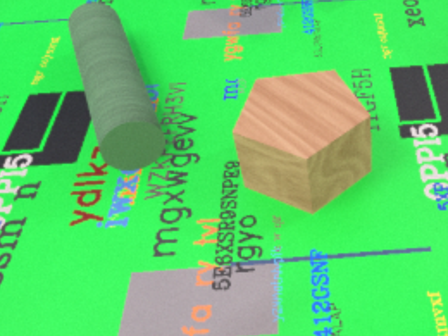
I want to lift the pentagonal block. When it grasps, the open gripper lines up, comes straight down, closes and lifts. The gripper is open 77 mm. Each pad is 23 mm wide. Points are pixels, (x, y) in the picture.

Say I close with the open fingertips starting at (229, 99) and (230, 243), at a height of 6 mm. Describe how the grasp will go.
It slips out as the fingers close.
